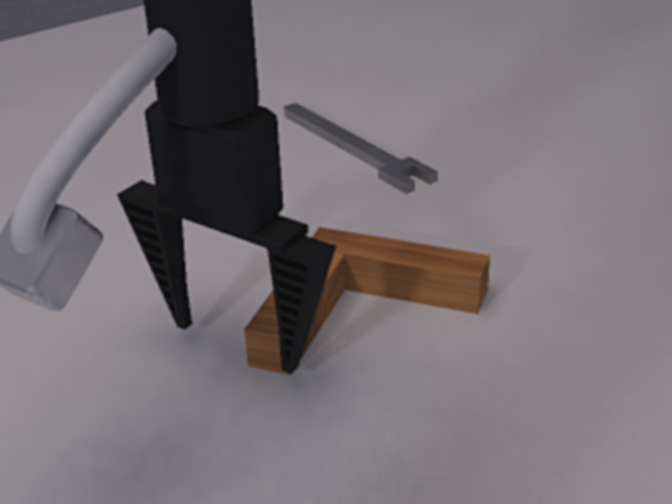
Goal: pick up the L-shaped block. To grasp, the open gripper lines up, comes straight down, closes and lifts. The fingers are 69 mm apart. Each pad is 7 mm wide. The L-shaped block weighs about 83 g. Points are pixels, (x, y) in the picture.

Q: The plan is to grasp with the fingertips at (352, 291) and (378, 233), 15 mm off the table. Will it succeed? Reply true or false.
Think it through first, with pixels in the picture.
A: Way in: clear.
The fingers overlap it by 11 mm from their tips.
Width at the pads: 26 mm
Once gripped, the pads press on it about 5° from head-on.
Weight: about 83 g
Center of mass: (354, 286), 25 mm horizontally from the middle of where it's gripped
The pads can hold that.
Answer: true
